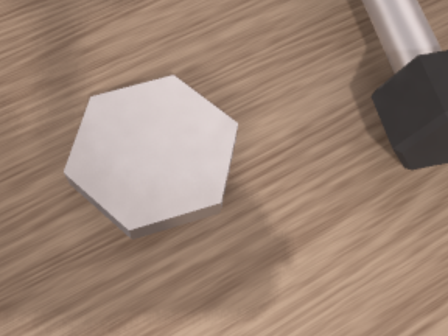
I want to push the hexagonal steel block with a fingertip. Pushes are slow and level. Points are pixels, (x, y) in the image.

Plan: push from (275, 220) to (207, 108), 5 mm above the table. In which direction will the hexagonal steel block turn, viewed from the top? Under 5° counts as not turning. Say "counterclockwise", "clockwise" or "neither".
counterclockwise

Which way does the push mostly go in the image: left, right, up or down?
up
